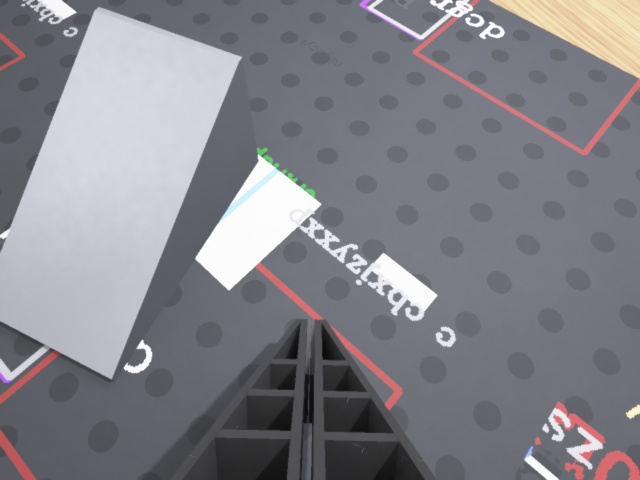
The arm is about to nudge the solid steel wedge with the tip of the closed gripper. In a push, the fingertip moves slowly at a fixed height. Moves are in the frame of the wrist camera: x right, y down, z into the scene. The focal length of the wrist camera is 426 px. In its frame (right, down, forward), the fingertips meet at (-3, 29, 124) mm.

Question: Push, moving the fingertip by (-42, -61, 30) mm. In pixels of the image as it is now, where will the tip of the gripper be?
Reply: (194, 151)

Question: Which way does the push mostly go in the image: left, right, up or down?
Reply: up

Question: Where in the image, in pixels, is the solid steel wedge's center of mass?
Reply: (141, 173)

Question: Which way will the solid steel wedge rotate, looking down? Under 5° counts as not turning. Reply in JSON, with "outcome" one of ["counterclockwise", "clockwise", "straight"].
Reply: {"outcome": "counterclockwise"}

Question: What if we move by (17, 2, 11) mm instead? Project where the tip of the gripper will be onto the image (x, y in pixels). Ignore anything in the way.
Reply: (365, 340)
